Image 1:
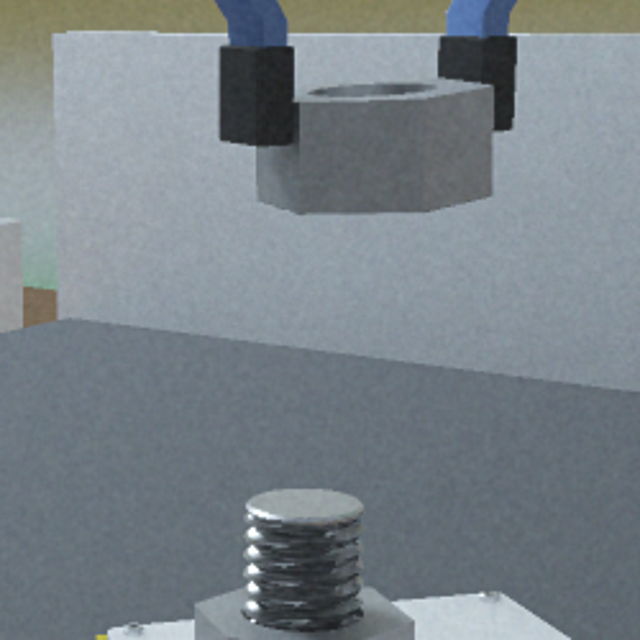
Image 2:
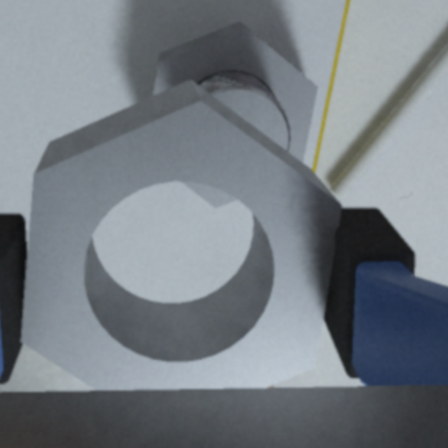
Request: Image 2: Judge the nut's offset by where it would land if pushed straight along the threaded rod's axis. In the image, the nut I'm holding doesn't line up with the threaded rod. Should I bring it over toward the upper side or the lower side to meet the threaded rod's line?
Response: upper

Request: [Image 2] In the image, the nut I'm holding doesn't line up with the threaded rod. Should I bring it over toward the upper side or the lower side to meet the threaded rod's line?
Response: upper

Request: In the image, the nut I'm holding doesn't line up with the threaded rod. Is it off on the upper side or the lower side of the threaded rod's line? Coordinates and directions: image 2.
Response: lower

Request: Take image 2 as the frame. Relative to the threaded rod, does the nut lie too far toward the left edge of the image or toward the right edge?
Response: It lies too far toward the left edge.

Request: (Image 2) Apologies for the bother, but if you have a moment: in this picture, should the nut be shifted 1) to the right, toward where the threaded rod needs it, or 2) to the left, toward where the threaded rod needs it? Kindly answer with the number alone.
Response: 1

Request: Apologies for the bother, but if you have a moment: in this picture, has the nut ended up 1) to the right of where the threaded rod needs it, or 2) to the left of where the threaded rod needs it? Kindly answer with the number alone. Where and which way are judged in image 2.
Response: 2

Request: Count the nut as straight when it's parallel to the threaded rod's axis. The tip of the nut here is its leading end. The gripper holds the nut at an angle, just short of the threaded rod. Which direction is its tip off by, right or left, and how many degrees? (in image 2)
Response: Left, 2 degrees

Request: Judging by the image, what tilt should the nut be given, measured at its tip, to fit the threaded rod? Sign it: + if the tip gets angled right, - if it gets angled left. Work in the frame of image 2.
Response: 2°
